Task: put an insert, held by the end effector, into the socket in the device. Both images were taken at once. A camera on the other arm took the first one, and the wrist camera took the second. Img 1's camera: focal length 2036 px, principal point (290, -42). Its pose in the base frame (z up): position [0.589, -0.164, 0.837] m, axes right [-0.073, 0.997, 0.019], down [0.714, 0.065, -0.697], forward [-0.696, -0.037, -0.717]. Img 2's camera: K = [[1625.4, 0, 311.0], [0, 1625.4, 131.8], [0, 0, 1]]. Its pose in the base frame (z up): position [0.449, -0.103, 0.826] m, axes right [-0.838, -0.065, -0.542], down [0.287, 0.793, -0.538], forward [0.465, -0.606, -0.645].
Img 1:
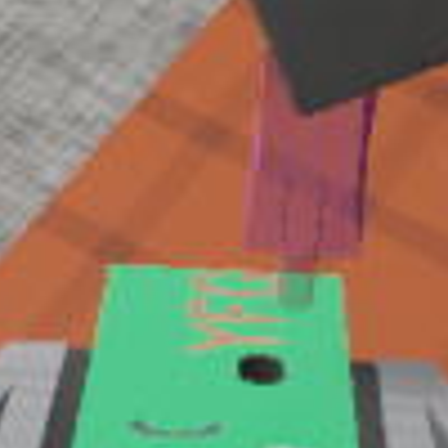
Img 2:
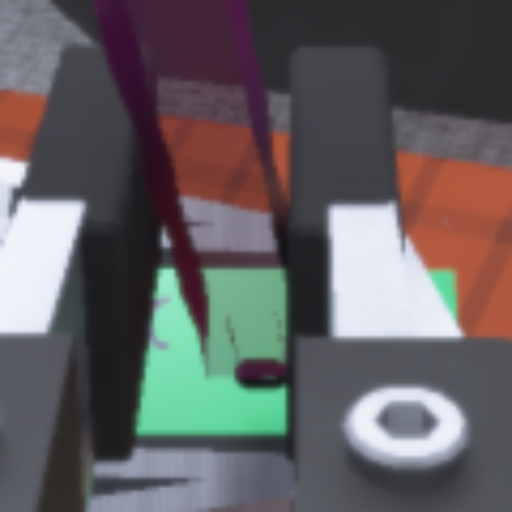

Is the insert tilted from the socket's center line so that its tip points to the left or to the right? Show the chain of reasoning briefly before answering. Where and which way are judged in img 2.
Tip at (263, 365)
30 mm back along its center line: (211, 154)
If it were straight, that would be at (260, 138)
The difference has a component of 49.0 px to the left
At about 15.38 px/mm, that's 49.0 / 15.38 = 3.2 mm
Its tail end leans asin(3.2 / 30) = 6° that way, so its tip points to the right
=> Right

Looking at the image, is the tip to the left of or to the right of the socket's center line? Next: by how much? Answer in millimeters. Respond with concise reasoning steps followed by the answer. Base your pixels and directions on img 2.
Tip at (263, 365), socket at (262, 374)
Gap along the axis ≈ 4.7 mm
Pushed straight in, it lands at (263, 393)
Its miss has a component of 1.4 px to the right
Scale that way ≈ 12.12 px/mm
Offset = 1.4 / 12.12 = 0.1 mm
=> 0.1 mm right

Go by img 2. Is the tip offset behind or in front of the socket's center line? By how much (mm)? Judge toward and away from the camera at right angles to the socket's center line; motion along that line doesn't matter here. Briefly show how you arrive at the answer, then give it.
Img 2: tip at (263, 365), socket at (262, 374)
Img 1: tip at (294, 296), socket at (261, 369)
Let g be the gap along the axis, d the offset away from img 2's camera, and s the offset to the right in img 2
s ≈ 0.1 mm
In img 2 it looks 0.7 mm out along the axis: 0.48 g + 0.88 d = 0.7
In img 1 it looks 4.4 mm out along the axis: 0.92 g - 0.02 d + 0.4 s = 4.4
Solving: g = 4.7 mm, d = -1.8 mm
=> 1.8 mm in front

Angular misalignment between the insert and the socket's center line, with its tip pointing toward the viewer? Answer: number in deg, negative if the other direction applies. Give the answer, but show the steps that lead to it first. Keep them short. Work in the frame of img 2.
If it were straight, the insert would be seen about 29° from end-on
It's seen about 28° from end-on
Its tail end leans 29 - 28 = 1° toward the viewer, so its tip points away from the viewer
=> -1

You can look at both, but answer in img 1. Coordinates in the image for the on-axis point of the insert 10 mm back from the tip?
(310, 144)

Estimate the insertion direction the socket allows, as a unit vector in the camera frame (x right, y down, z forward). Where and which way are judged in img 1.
[-0.06, 0.98, 0.21]

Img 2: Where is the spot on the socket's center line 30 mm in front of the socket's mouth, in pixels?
(258, 159)

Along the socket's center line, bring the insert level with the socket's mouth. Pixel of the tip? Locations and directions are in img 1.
(289, 369)
